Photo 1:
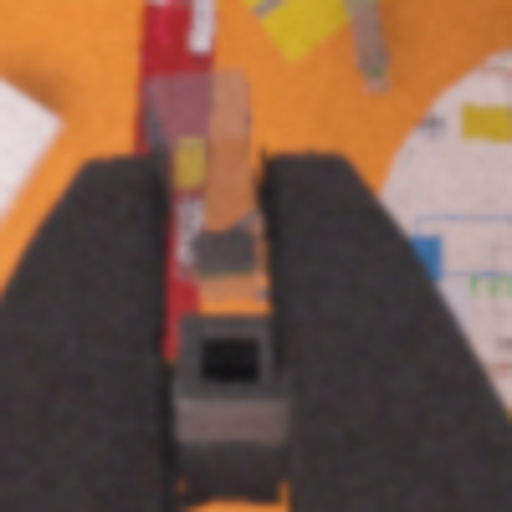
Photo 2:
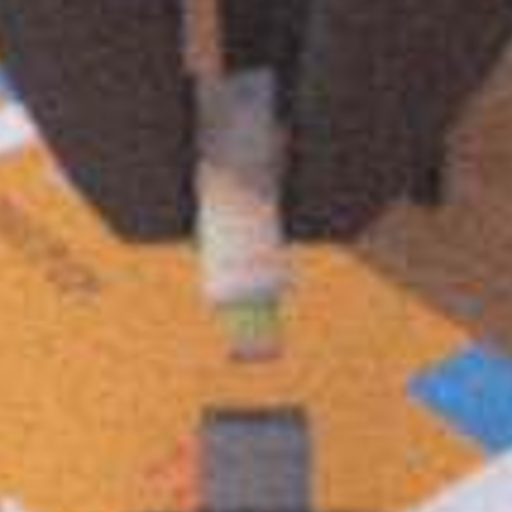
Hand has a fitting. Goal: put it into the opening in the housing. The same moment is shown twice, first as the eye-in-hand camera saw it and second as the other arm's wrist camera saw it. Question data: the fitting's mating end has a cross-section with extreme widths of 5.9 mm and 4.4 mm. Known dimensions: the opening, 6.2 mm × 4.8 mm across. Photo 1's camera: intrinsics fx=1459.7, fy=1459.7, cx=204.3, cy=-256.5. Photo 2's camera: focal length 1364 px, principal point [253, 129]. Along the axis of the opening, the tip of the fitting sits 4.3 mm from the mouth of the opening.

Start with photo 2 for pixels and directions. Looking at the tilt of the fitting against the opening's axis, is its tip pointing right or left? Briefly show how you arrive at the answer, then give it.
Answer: Tip at [251, 358]
20 mm back along its center line: [232, 157]
If it were straight, that would be at [251, 156]
The difference has a component of 18.7 px left
At about 10.14 px/mm, that's 18.7 / 10.14 = 1.8 mm
Its back end leans asin(1.8 / 20) = 5° that way, so its tip points right
Answer: Right
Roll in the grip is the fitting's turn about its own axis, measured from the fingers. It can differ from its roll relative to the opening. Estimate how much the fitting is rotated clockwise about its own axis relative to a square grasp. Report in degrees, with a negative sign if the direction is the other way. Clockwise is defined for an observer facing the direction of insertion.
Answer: -2
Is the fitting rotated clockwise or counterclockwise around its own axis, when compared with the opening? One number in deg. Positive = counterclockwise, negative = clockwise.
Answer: 4
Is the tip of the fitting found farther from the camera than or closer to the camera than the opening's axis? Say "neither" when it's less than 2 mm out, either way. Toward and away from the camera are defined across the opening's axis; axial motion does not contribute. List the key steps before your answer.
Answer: Photo 2: tip at [251, 358], opening at [253, 414]
Photo 1: tip at [230, 279], opening at [232, 357]
Let g be the gap along the axis, d the offset away from photo 2's camera, and s the offset to the right in photo 2
s ≈ -0.2 mm
In photo 2 it looks 5.5 mm out along the axis: 0.97 g + 0.23 d = 5.5
In photo 1 it looks 6.9 mm out along the axis: 0.44 g + 0.9 d - 0.01 s = 6.9
Solving: g = 4.4 mm, d = 5.5 mm
Answer: Farther
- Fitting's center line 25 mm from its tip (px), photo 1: [201, 128]
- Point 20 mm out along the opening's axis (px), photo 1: [230, 246]
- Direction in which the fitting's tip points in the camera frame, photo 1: [0.11, 0.75, 0.65]
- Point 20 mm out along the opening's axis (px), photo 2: [253, 204]
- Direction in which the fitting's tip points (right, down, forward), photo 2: [0.09, 1.00, 0.03]
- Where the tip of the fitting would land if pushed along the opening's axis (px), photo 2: [251, 401]
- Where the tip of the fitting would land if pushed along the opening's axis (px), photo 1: [230, 301]
